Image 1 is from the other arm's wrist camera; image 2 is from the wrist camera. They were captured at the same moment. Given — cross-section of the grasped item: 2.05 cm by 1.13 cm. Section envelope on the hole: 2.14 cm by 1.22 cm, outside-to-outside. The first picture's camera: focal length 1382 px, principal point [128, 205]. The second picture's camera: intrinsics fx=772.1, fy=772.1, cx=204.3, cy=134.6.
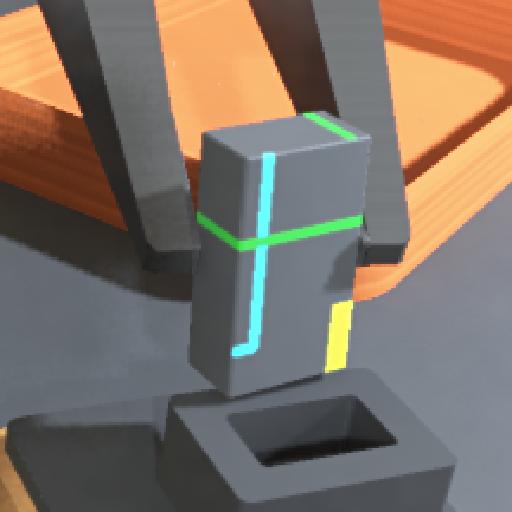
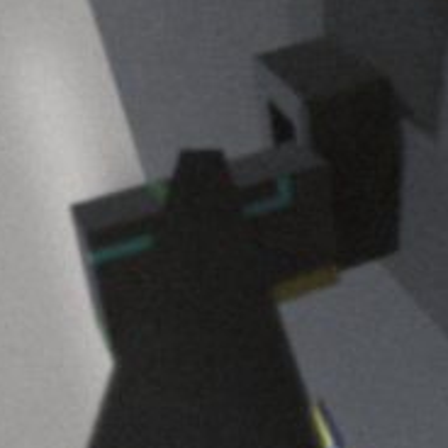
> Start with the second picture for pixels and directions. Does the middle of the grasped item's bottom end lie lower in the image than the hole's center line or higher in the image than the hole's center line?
lower
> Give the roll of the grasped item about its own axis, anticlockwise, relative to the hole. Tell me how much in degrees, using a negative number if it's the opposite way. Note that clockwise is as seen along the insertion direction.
+6
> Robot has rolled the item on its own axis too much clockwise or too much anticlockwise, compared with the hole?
anticlockwise
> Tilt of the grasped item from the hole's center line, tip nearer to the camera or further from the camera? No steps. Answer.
further
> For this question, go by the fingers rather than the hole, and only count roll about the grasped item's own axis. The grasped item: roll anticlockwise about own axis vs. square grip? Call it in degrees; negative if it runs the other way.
+21
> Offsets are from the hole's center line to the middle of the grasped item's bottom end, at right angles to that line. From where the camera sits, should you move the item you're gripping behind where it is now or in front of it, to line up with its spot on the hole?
Behind
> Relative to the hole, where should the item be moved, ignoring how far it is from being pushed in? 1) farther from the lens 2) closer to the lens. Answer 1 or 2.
1
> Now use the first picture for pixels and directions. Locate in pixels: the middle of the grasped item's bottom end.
[266, 365]
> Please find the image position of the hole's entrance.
[311, 429]
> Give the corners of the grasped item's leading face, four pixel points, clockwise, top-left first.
[186, 363], [301, 333], [346, 367], [228, 400]
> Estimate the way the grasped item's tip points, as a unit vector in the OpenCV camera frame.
[-0.03, 0.91, 0.41]
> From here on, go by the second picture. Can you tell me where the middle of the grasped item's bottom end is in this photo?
[318, 211]
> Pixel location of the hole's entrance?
[287, 165]
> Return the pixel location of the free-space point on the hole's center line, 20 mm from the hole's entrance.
[175, 198]
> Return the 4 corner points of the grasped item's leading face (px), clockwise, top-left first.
[295, 139], [330, 162], [341, 285], [307, 253]
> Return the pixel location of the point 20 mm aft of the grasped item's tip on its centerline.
[198, 248]
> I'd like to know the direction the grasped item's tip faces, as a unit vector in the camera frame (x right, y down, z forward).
[0.93, -0.25, 0.28]
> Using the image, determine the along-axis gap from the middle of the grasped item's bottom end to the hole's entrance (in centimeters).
0.10 cm
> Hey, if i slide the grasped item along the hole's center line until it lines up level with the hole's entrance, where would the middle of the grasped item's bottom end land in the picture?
[324, 209]
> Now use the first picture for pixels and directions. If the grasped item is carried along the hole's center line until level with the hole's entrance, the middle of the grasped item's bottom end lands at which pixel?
[265, 371]
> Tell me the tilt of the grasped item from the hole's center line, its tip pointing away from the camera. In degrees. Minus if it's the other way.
-1
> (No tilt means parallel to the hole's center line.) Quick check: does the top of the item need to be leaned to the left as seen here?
No.
